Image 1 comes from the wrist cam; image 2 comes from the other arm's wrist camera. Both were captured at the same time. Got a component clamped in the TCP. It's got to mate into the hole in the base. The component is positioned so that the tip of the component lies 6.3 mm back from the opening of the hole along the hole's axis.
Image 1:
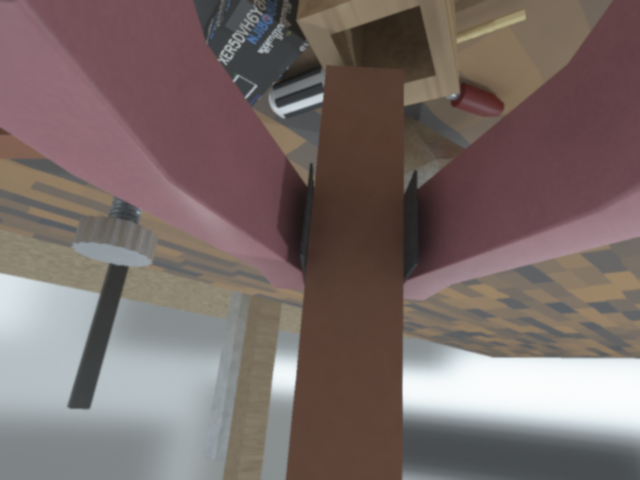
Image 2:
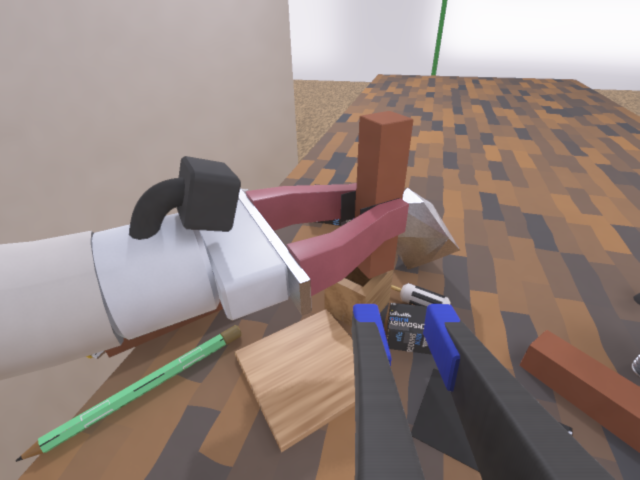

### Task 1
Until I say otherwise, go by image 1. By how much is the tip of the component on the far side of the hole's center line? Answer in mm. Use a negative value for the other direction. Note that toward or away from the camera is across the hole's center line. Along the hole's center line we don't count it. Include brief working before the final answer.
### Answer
Image 1: tip at (361, 93), hole at (385, 56)
Image 2: tip at (372, 266), hole at (358, 271)
Let g be the gap along the axis, d the offset away from image 1's camera, and s the offset to the right in image 1
s ≈ -7.0 mm
In image 1 it looks 10.8 mm out along the axis: 0.69 g + 0.73 d + 0.03 s = 10.8
In image 2 it looks 11.6 mm across the axis (right is positive): 0.76 d - 0.64 s = 11.6
Solving: g = 6.0 mm, d = 9.4 mm
Answer: +9.4
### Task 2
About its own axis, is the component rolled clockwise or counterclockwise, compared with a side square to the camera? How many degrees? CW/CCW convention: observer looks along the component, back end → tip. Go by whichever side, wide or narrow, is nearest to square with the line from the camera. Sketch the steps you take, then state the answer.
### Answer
Across its tip, its midline runs from (327, 91) to (395, 95)
Square to the camera, that would run from (327, 93) to (395, 94)
So it's rolled about 3° clockwise
Answer: 3° clockwise
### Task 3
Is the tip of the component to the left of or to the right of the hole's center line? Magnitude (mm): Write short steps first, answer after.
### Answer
Tip at (361, 93), hole at (385, 56)
Gap along the axis ≈ 6.3 mm
Pushed straight in, it lands at (362, 78)
Its miss has a component of 22.2 px left
Scale that way ≈ 3.15 px/mm
Offset = 22.2 / 3.15 = 7.0 mm
Answer: 7.0 mm left
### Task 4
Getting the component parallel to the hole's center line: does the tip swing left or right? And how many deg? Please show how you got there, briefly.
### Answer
Tip at (361, 93)
50 mm back along its center line: (353, 235)
If it were straight, that would be at (353, 235)
The difference has a component of 0.5 px right
At about 3.59 px/mm, that's 0.5 / 3.59 = 0.1 mm
Its back end leans asin(0.1 / 50) = 0° that way
Answer: 0°
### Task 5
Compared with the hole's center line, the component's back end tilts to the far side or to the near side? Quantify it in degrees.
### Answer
0°
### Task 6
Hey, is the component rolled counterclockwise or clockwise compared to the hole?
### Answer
Clockwise
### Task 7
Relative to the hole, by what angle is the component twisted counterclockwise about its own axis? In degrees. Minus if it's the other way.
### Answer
-25
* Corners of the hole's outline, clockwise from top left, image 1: (329, 34), (419, 5), (436, 75), (359, 94)
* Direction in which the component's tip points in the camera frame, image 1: [0.08, -0.93, 0.36]
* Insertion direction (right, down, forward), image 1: [0.08, -0.93, 0.36]
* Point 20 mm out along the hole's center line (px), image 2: (359, 252)
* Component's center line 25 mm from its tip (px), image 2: (375, 240)
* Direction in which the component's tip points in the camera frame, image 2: [0.02, 0.82, 0.57]
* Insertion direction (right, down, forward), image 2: [0.02, 0.82, 0.57]
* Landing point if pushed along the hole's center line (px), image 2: (372, 272)
